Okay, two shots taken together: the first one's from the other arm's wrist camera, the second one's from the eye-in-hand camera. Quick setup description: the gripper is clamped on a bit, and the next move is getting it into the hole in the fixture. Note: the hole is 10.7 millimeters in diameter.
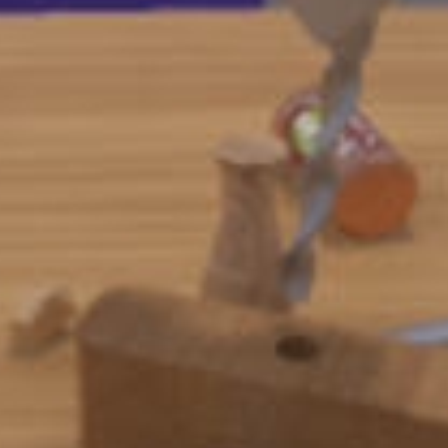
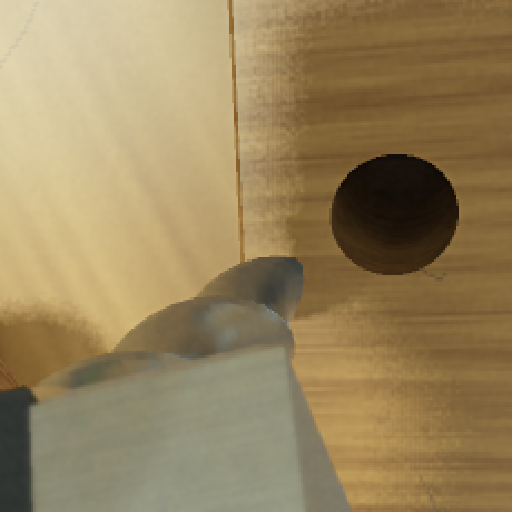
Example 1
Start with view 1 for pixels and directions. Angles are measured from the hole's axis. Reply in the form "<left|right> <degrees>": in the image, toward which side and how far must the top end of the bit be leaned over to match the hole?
left 9.4

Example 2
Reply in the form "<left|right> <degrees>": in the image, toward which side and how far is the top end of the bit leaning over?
right 9.4

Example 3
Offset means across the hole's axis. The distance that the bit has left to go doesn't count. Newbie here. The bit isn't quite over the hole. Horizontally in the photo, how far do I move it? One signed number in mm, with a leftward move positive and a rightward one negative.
-2.7 mm

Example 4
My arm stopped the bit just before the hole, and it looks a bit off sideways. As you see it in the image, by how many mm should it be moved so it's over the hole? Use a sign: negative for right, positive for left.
-2.7 mm

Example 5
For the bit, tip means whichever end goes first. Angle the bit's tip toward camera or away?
away

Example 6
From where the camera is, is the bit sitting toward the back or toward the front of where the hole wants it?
back

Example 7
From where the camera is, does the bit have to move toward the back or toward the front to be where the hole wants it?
front
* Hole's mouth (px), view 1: (298, 349)
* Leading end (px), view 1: (289, 294)
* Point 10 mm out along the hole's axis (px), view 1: (300, 311)
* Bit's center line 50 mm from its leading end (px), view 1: (337, 96)
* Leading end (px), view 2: (271, 306)
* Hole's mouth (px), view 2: (393, 215)
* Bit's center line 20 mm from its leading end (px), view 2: (219, 345)
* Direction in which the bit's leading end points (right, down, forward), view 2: [0.40, -0.25, 0.88]
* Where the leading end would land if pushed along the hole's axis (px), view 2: (280, 281)
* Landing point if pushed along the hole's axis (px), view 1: (288, 322)

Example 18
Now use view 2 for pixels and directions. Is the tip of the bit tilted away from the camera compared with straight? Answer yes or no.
yes

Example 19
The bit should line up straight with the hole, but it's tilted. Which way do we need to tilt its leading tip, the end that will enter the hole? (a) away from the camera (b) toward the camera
b
